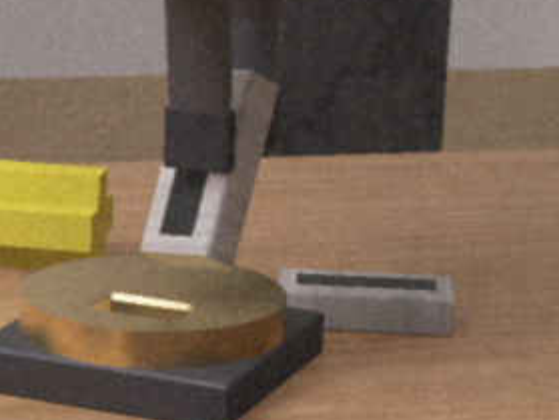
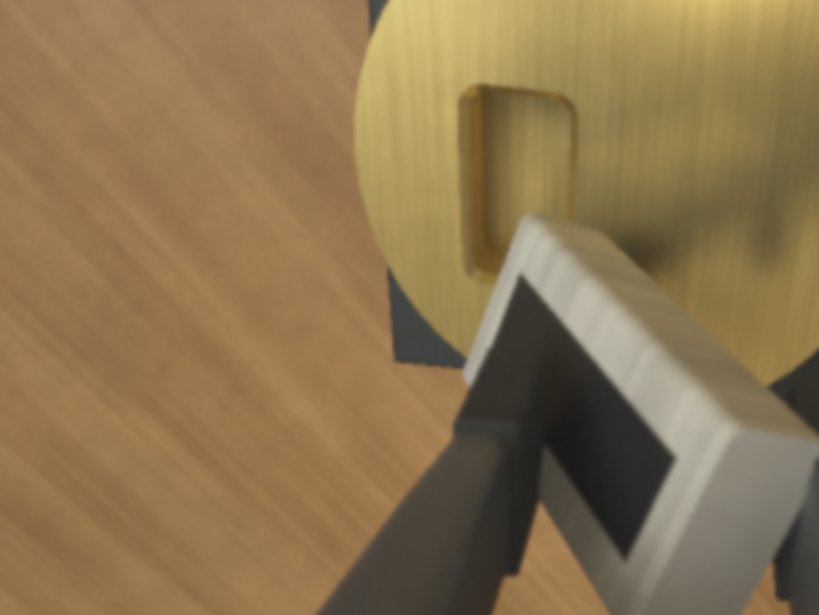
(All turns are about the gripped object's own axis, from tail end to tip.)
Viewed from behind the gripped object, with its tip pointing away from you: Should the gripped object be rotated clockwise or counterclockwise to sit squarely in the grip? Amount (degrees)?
counterclockwise, 21 degrees

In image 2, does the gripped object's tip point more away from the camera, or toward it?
away

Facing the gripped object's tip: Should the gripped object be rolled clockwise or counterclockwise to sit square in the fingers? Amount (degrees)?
clockwise, 21 degrees

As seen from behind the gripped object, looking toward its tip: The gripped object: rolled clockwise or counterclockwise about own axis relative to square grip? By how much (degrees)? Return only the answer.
clockwise, 21 degrees
